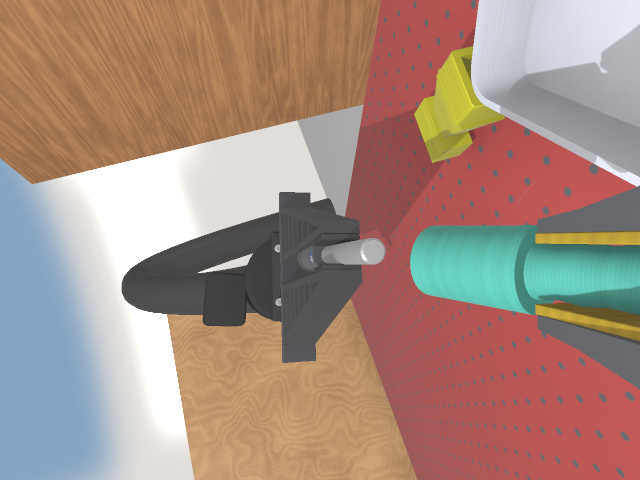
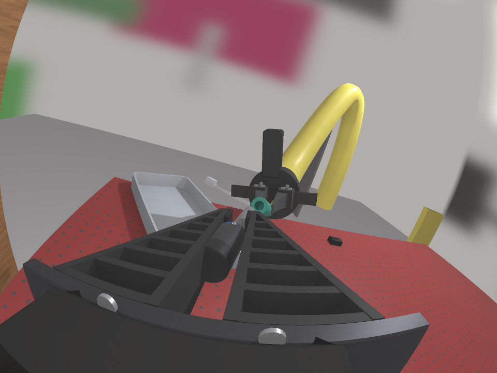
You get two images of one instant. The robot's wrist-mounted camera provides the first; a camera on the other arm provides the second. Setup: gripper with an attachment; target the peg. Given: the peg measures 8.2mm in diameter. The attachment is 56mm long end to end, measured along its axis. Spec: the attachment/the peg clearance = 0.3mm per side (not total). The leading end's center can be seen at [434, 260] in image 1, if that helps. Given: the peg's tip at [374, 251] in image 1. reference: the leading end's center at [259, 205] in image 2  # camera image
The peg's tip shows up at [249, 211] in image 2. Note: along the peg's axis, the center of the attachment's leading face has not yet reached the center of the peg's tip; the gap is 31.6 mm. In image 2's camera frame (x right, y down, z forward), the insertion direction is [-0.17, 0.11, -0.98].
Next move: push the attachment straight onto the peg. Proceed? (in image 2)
No. Swing the attachment's rear end 4° to the left and 20° toward the top of the picture, pivoting on its leading end. Shift the attachment 3 mm to the left and 2 mm toward the top of the picture. Then push it straight on.

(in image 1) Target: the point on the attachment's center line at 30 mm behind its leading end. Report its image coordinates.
[582, 274]

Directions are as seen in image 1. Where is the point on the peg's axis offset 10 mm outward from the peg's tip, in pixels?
[387, 249]

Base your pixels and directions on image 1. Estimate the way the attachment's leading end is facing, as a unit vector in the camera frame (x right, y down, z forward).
[-0.55, -0.03, 0.84]

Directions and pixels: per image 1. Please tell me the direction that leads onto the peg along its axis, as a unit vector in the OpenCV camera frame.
[-0.23, 0.06, 0.97]

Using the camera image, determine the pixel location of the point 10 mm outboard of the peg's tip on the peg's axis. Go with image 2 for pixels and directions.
[251, 208]

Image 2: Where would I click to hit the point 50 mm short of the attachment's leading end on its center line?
[267, 211]

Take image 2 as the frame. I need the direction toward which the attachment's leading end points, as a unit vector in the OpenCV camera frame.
[-0.22, -0.24, -0.95]

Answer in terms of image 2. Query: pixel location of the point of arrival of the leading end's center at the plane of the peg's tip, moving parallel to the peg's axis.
[253, 214]

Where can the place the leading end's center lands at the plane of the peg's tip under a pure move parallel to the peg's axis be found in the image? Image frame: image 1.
[380, 261]

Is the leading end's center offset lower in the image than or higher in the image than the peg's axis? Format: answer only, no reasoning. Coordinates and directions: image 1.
Lower

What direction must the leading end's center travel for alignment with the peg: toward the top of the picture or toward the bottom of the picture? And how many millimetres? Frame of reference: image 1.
Up, 3 mm
